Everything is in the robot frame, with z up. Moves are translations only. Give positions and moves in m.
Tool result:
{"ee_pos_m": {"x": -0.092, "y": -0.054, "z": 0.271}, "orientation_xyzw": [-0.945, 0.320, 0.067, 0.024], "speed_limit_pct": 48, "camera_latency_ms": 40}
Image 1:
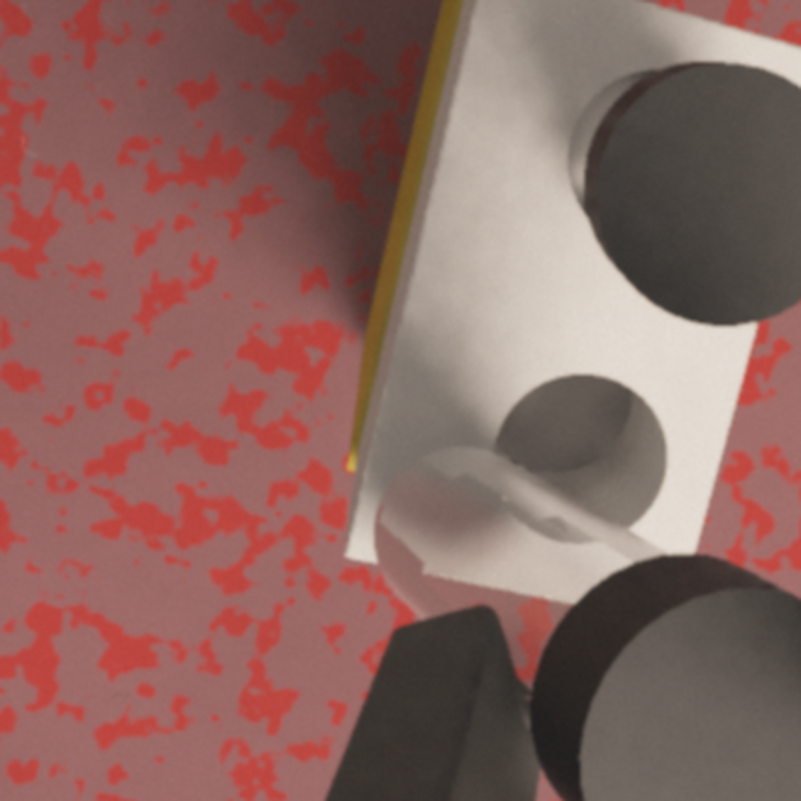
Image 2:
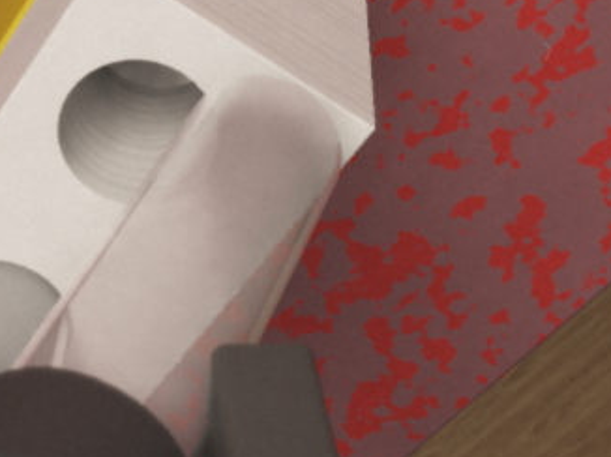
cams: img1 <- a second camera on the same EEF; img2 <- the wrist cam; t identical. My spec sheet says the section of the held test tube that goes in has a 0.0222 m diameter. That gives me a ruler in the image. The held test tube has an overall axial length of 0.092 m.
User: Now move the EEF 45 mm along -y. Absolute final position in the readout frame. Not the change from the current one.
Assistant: {"x": -0.092, "y": -0.099, "z": 0.271}

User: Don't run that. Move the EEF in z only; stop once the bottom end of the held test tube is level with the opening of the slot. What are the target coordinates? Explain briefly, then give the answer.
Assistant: Now at {"x": -0.092, "y": -0.054, "z": 0.271}
Move by {"x": 0.000, "y": 0.000, "z": -0.006}
x: -0.092 + 0.000 = -0.092
y: -0.054 + 0.000 = -0.054
z: 0.271 - 0.006 = 0.265
=> {"x": -0.092, "y": -0.054, "z": 0.265}
